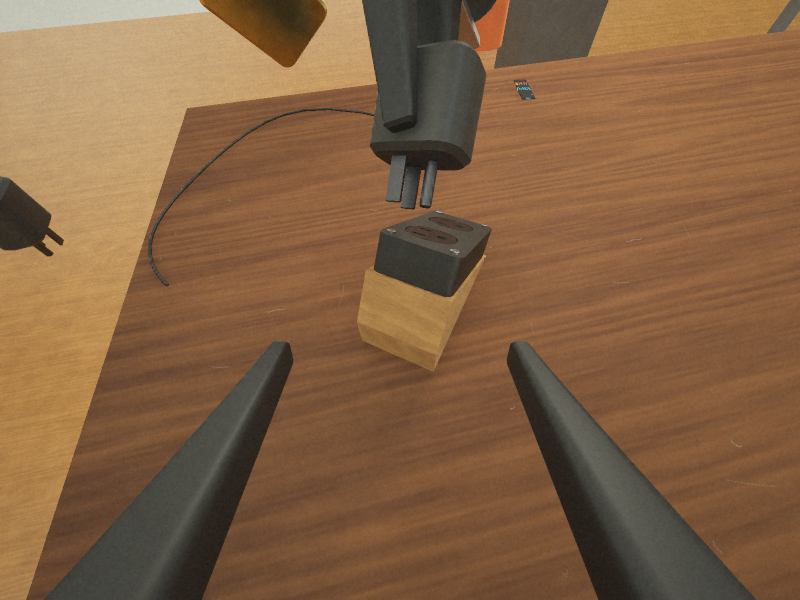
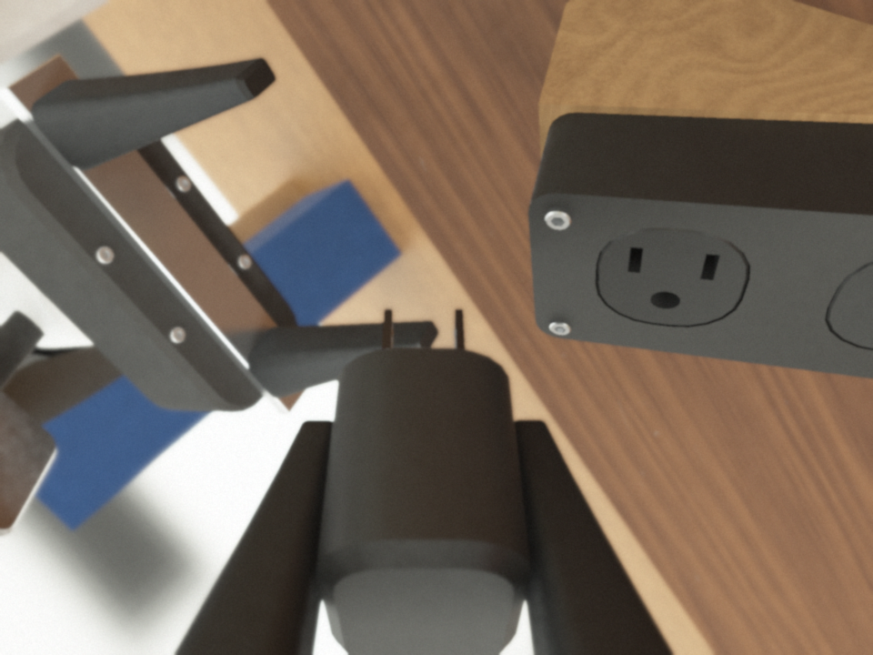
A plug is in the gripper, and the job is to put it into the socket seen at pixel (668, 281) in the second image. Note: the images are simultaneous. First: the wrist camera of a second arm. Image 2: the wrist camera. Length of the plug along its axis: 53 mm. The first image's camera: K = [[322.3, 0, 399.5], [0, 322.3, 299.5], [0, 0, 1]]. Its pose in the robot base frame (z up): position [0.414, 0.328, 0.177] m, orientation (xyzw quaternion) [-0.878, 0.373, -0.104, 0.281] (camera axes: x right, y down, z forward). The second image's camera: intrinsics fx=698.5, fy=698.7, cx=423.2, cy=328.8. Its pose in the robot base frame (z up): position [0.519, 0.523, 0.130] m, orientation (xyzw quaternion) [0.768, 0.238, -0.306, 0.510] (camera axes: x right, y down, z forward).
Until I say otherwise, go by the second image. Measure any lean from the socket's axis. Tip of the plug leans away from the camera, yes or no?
Yes

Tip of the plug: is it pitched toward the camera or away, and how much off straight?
Away, 12°

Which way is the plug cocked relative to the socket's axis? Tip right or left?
left

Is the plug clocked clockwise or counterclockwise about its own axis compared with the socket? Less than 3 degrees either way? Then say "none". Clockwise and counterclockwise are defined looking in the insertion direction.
clockwise

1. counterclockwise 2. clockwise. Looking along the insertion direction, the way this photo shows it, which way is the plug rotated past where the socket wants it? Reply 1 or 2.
2

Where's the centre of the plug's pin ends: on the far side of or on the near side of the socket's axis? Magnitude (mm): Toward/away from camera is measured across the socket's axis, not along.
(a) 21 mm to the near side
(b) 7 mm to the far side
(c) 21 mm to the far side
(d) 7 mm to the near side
b

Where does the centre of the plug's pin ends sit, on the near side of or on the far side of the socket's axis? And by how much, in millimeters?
far side, 7 mm
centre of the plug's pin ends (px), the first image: [411, 206]
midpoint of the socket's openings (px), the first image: [431, 234]
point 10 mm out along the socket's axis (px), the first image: [436, 216]
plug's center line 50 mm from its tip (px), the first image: [433, 73]
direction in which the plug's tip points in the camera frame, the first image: [-0.16, 0.98, 0.13]
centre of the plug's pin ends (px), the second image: [423, 338]
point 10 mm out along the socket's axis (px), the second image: [664, 325]
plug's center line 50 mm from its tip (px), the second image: [423, 601]
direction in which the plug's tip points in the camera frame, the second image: [0.00, -0.72, 0.70]
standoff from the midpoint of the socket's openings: 19 mm
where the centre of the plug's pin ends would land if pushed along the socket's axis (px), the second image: [448, 259]
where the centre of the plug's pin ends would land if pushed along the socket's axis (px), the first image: [401, 251]
